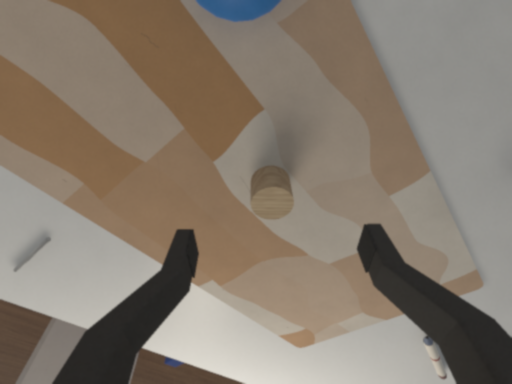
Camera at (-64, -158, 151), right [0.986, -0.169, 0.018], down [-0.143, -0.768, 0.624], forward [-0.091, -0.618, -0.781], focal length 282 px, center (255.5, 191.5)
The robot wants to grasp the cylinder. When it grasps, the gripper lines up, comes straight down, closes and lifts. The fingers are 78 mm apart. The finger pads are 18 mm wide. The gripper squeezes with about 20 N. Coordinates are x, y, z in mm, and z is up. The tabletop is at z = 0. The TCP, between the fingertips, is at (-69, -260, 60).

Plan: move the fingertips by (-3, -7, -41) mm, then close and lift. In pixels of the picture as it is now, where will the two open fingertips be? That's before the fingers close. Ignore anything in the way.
(205, 198) and (333, 194)

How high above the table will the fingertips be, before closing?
19 mm

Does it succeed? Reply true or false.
true
